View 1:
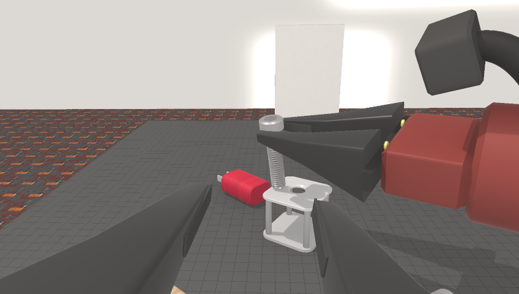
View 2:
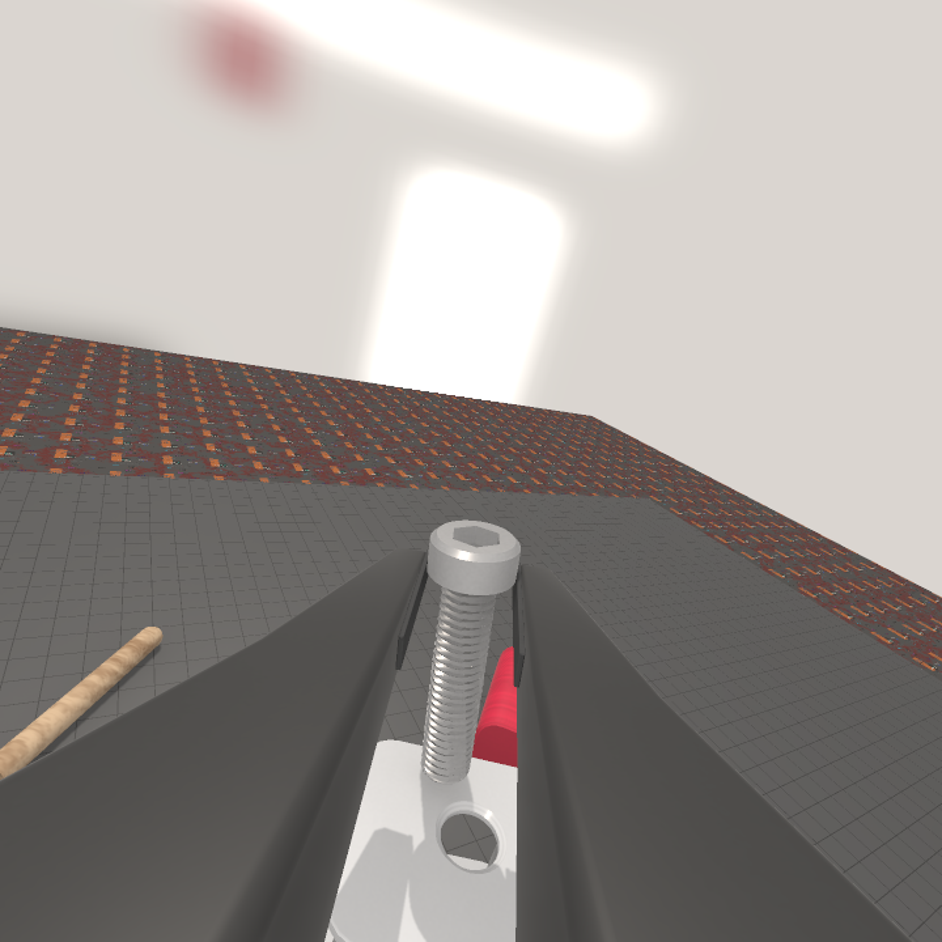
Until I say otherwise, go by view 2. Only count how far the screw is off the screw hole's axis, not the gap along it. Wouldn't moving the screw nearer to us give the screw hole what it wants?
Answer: Yes

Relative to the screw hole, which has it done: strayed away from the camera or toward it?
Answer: away

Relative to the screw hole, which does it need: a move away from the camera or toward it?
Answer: toward

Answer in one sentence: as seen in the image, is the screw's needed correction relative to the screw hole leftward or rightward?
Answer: Its needed correction is rightward.

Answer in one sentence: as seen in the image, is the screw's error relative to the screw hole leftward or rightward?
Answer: Its error is leftward.

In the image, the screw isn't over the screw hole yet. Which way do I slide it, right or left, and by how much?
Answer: Right, 11 mm

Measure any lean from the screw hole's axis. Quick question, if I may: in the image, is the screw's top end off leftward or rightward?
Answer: It is off 9° leftward.
